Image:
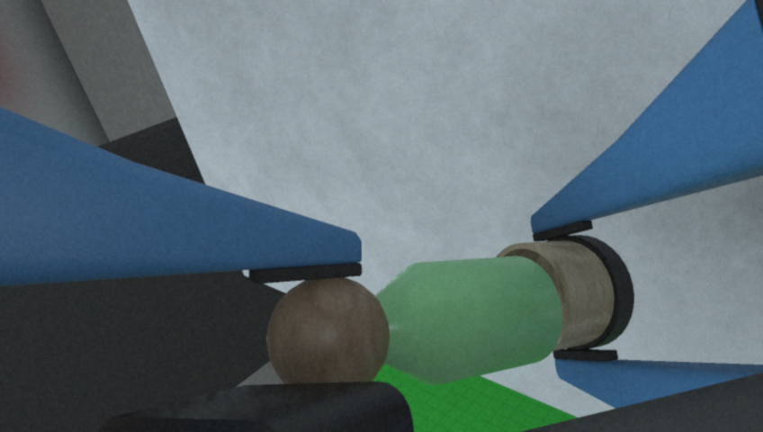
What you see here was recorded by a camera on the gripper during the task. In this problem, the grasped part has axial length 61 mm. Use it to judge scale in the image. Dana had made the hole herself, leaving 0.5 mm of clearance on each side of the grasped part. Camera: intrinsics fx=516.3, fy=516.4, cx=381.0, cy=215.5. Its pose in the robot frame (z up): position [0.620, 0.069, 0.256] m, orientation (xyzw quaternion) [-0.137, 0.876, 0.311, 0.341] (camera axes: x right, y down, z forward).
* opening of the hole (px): (524, 297)
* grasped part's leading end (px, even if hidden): (519, 309)
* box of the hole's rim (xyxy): [489, 248, 565, 347]
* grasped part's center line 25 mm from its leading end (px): (435, 321)
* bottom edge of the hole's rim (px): (533, 348)
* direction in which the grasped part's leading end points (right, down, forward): [0.85, 0.00, 0.53]
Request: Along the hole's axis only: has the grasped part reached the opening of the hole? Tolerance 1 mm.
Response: no
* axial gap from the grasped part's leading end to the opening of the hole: 12 mm
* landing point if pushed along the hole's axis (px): (555, 303)
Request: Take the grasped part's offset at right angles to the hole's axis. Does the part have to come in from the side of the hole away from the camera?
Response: No
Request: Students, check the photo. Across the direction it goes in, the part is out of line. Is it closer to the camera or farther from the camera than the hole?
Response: Closer
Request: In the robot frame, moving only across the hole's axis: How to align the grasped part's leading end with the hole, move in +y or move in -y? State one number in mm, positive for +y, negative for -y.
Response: 5
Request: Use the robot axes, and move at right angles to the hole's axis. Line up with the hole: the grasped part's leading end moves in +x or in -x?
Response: +x
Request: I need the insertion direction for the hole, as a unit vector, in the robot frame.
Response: [-0.34, 0.31, -0.89]
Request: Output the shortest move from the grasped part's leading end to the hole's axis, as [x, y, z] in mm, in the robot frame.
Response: [8.3, 5.4, -1.3]
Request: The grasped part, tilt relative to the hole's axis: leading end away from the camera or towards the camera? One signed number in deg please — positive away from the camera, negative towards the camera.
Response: 0
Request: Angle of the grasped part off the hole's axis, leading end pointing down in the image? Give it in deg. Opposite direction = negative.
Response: 0
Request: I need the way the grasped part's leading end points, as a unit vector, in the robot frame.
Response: [-0.34, 0.31, -0.89]
